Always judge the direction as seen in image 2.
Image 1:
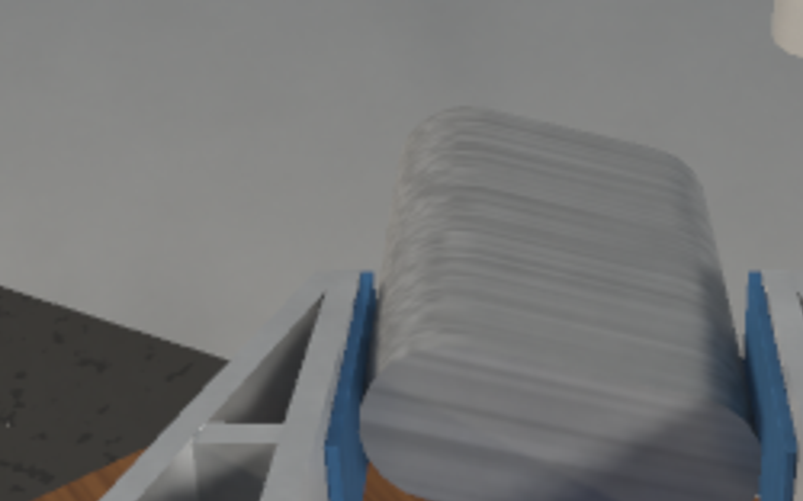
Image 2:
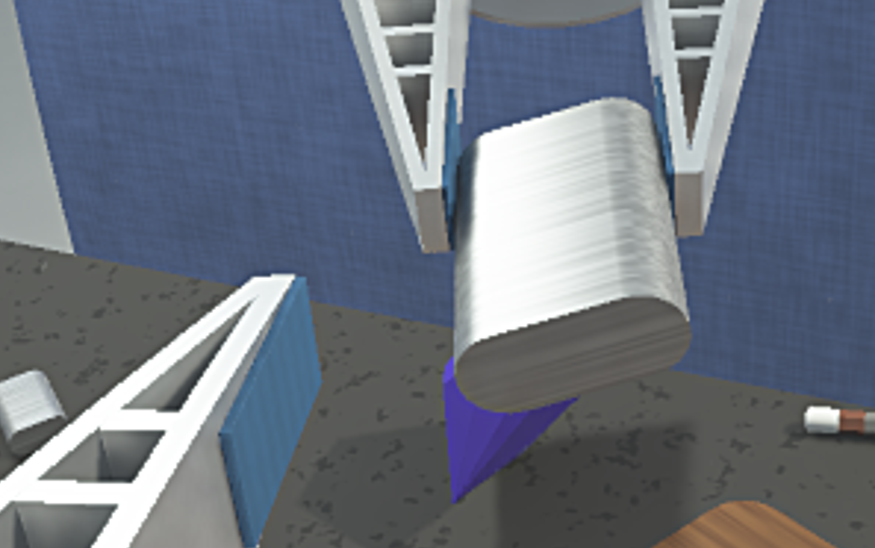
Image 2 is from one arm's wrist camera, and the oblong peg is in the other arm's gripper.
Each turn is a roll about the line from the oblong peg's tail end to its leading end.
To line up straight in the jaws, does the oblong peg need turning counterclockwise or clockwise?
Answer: clockwise
